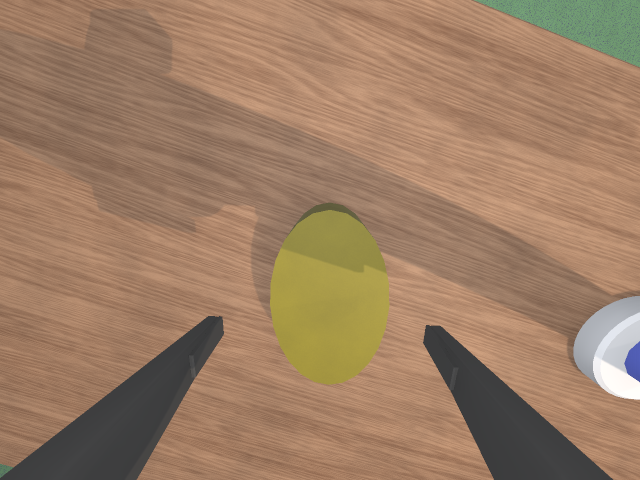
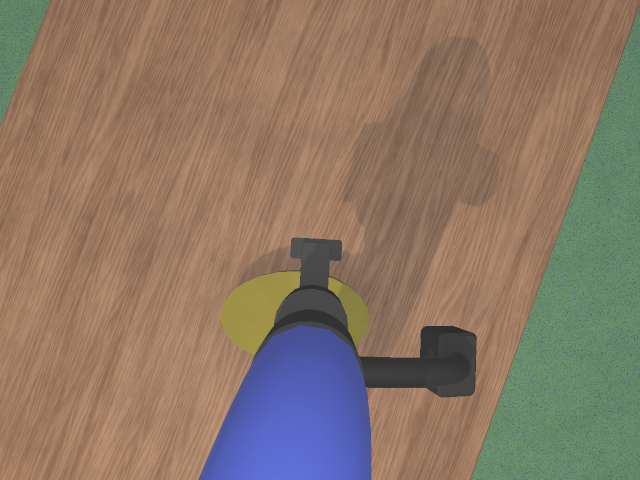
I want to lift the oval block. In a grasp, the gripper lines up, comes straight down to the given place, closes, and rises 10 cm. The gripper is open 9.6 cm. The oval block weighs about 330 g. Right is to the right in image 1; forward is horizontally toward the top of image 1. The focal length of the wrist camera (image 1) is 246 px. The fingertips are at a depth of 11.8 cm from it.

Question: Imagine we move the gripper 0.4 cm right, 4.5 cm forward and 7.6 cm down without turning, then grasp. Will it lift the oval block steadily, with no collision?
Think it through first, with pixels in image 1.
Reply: Open fingertips: [265, 210] and [396, 214]
Their height above the table: 1.8 cm
Way in: clear.
The fingers overlap it by 2.5 cm from their tips.
They meet a corner or a slope.
That's too steep for friction to hold.
Answer: No.

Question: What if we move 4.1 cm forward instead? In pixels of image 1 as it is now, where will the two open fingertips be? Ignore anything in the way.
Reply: [214, 242] and [434, 250]

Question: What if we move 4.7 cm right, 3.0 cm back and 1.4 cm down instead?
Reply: [322, 359] and [495, 366]

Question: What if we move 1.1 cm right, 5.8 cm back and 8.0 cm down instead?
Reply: [281, 328] and [394, 333]

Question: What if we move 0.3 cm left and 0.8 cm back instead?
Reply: [218, 339] and [415, 348]

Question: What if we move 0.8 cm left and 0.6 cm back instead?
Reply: [209, 336] and [405, 344]

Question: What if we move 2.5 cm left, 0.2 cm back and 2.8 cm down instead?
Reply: [201, 299] and [362, 306]
